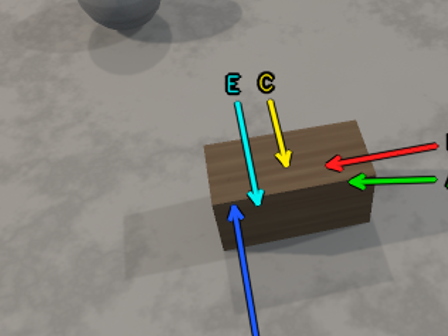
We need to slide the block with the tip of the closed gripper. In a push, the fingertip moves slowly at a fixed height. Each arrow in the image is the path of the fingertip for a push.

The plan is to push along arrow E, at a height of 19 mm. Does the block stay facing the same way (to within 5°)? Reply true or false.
false
